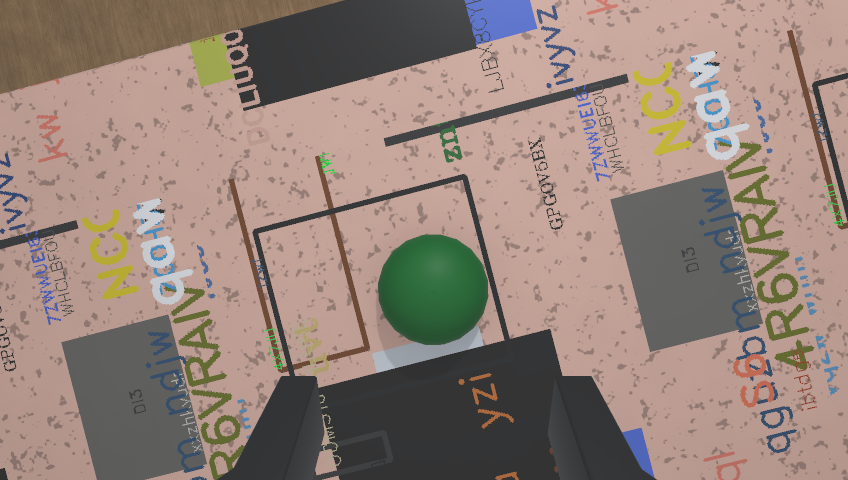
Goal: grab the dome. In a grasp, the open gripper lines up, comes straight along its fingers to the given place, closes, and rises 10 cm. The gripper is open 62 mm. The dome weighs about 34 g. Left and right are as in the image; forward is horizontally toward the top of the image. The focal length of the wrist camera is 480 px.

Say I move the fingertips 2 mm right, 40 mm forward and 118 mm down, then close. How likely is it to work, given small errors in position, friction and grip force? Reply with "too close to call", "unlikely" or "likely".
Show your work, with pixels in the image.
Open fingertips: (379, 249) and (499, 248)
Their height above the table: 16 mm
Way in: clear.
The fingers overlap it by 21 mm from their tips.
They meet a corner or a slope.
That's too steep for friction to hold.
Answer: unlikely
